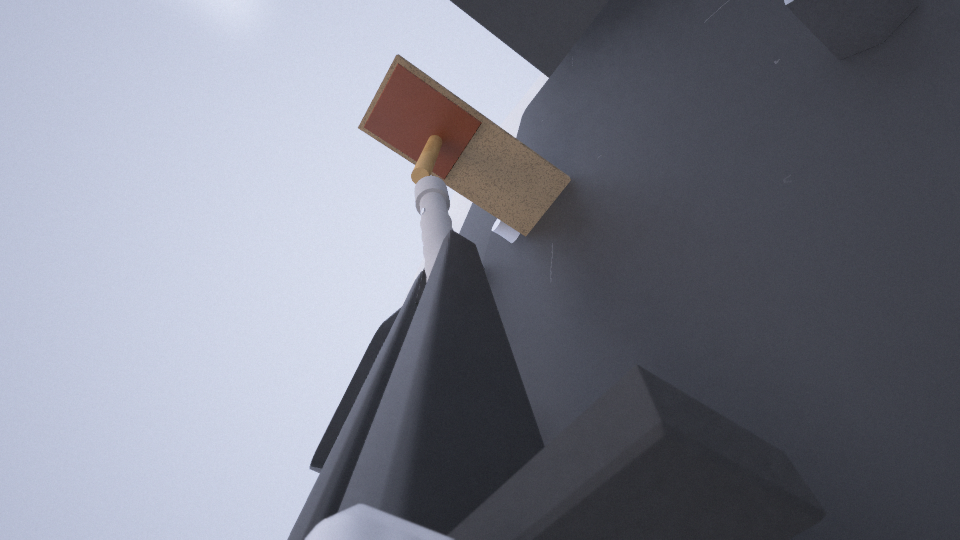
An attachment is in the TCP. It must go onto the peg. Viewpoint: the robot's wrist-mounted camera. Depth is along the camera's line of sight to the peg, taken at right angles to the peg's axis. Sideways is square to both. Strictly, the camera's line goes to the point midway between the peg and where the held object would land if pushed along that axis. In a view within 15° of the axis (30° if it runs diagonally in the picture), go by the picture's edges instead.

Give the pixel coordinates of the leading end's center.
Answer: (430, 190)
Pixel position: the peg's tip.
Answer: (420, 176)
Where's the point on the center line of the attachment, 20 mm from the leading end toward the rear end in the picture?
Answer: (434, 213)
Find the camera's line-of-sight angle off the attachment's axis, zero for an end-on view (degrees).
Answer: 25
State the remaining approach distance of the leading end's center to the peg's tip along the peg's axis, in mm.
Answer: 7.5 mm
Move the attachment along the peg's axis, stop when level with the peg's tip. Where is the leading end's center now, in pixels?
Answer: (432, 185)
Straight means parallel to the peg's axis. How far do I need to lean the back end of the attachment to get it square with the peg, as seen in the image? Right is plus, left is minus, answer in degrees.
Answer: -11°
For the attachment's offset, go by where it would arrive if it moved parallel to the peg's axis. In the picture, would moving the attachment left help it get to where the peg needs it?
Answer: Yes
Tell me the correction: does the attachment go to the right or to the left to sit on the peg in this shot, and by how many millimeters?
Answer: To the left, 6.3 millimeters
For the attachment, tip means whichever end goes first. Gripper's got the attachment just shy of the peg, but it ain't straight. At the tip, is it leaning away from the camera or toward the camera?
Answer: Toward
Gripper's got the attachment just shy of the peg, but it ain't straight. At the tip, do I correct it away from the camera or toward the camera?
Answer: Away
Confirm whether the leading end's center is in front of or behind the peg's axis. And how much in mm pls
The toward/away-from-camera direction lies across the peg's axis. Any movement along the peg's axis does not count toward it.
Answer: 1.4 mm behind
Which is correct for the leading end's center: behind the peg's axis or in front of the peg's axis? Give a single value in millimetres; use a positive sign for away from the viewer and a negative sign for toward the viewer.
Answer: 1.4
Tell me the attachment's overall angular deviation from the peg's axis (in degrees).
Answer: 12
